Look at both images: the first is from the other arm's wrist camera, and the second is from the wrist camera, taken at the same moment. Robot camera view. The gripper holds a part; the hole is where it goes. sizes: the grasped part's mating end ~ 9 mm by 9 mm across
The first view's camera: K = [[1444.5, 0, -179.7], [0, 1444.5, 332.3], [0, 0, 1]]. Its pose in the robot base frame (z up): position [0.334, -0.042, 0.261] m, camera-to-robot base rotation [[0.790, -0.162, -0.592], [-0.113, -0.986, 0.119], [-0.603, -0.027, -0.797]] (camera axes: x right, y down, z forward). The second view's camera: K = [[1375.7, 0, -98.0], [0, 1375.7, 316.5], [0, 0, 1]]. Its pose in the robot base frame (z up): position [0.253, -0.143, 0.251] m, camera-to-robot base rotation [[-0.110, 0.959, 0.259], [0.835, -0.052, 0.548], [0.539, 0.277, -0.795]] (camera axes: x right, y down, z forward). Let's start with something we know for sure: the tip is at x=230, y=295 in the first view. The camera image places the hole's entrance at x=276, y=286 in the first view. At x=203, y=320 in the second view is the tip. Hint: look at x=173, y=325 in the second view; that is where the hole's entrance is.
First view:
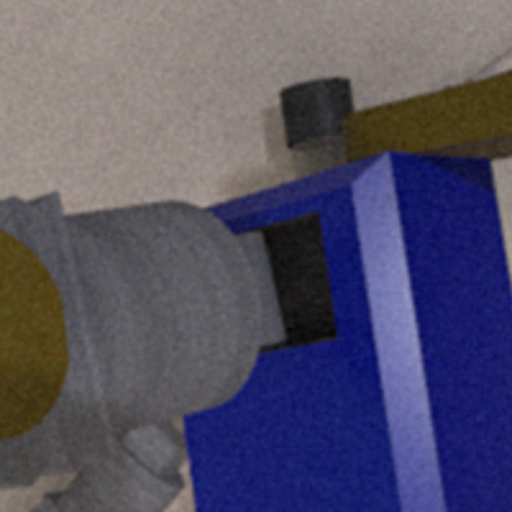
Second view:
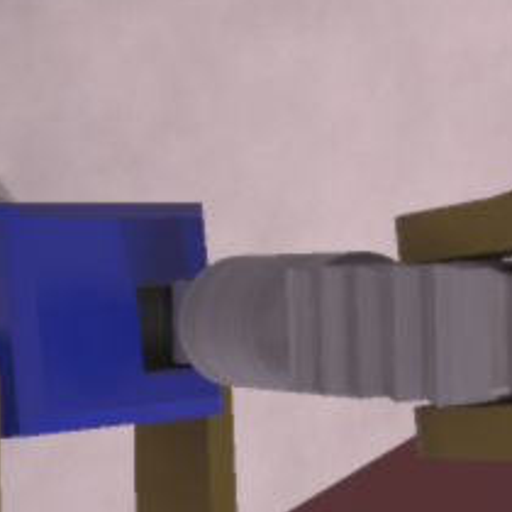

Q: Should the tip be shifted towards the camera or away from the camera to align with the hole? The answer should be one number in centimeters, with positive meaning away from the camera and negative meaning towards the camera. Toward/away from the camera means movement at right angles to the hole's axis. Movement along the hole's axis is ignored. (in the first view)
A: -0.01
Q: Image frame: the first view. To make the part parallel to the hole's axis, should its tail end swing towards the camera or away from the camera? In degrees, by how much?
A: 6.6° away
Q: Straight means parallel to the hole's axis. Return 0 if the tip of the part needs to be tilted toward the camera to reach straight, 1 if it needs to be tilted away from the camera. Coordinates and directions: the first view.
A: 0
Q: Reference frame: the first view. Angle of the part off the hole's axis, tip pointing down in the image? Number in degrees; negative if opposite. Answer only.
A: -6.3
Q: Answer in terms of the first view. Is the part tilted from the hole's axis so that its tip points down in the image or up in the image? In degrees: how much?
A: 6.3° up
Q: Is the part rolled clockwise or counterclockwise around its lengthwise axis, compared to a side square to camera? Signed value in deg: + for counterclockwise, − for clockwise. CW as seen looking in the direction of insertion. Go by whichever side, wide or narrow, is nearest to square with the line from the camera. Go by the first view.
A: 0.5
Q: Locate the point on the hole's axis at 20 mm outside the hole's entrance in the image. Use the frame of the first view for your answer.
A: x=103, y=290
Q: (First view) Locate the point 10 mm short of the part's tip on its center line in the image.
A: x=154, y=311
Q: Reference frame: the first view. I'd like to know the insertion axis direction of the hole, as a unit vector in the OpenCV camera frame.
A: [0.85, -0.03, 0.53]
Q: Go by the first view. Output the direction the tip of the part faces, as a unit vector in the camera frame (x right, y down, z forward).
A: [0.77, -0.14, 0.62]
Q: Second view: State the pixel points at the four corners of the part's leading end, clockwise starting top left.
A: x=172, y=284, x=232, y=281, x=234, y=355, x=174, y=359
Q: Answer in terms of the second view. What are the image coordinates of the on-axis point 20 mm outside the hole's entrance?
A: x=307, y=310
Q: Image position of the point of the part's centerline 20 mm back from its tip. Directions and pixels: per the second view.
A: x=329, y=324
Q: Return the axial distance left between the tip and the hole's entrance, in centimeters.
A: 0.56
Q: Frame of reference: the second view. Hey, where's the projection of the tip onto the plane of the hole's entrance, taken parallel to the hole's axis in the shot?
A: x=169, y=324
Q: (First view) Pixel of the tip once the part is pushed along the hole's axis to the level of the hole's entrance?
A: x=275, y=293
